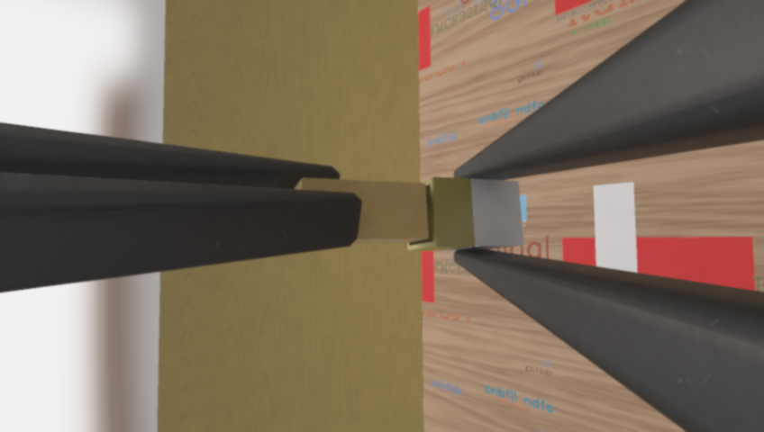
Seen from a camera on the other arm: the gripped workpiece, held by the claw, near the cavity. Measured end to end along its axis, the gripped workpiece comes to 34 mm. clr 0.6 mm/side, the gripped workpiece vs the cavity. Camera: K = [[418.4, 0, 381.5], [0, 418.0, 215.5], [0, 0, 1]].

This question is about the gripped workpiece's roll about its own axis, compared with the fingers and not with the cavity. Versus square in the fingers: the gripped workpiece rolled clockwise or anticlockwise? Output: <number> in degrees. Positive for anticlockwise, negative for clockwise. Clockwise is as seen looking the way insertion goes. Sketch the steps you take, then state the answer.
Across its tip, its midline runs from (414, 188) to (417, 240)
Square in the fingers, that would run from (420, 189) to (411, 238)
So it's rolled about 30° anticlockwise
So: +30
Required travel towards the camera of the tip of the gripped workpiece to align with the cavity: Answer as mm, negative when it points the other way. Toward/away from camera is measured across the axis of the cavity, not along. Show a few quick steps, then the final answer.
Tip at (415, 214), cavity at (419, 216)
Gap along the axis ≈ 2.9 mm
Pushed straight in, it lands at (425, 214)
Its miss has a component of 5.8 px nearer to the camera
Scale that way ≈ 1.48 px/mm
Offset = 5.8 / 1.48 = 3.9 mm
So: -3.9
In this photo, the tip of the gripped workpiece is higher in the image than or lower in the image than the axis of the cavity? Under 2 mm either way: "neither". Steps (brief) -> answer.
Tip at (415, 214), cavity at (419, 216)
Gap along the axis ≈ 2.9 mm
Pushed straight in, it lands at (425, 214)
Its miss has a component of 1.7 px toward the top of the picture
Scale that way ≈ 3.39 px/mm
Offset = 1.7 / 3.39 = 0.5 mm
So: neither
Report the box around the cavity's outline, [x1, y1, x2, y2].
[406, 183, 433, 245]
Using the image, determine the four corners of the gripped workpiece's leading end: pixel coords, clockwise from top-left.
(404, 193), (426, 183), (429, 238), (406, 243)
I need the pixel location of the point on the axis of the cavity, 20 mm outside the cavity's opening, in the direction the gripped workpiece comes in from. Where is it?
(355, 215)
